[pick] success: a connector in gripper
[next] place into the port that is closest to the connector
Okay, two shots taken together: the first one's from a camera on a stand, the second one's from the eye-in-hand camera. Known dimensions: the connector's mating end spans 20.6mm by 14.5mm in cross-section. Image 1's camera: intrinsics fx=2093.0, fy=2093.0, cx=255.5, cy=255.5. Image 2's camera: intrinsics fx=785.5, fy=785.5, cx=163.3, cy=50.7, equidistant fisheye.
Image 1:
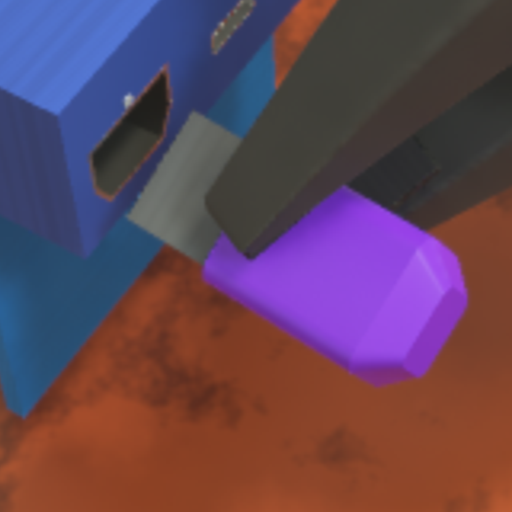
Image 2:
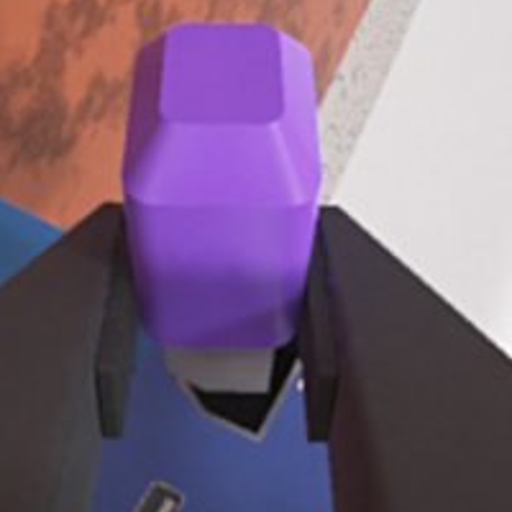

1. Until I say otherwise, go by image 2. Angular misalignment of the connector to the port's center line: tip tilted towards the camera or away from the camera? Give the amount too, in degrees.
Towards, 4 degrees

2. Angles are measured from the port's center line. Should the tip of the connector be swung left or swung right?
It should be swung right.

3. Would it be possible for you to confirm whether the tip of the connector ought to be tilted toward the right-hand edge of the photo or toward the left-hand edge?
It ought to be tilted toward the right-hand edge.

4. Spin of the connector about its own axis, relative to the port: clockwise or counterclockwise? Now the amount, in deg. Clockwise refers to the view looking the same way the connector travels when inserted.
Counterclockwise, 27 degrees

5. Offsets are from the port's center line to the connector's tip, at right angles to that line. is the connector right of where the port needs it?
no

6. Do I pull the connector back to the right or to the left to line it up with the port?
right

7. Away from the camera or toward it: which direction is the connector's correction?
Toward the camera.
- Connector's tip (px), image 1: (176, 175)
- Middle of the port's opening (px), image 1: (132, 139)
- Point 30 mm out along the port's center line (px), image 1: (285, 215)
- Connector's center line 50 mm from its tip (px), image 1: (418, 322)
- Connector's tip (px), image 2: (218, 329)
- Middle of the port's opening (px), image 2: (246, 360)
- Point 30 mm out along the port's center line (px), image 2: (235, 273)
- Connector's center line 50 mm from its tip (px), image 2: (222, 93)
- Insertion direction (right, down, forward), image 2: [0.13, 0.69, 0.71]
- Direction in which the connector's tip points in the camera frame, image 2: [0.04, 0.75, 0.66]
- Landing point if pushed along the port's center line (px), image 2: (221, 350)
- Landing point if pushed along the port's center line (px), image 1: (135, 154)

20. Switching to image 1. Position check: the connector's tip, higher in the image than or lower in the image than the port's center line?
Lower

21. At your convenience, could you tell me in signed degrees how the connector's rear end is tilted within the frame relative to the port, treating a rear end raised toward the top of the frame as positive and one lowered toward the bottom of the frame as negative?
-4°
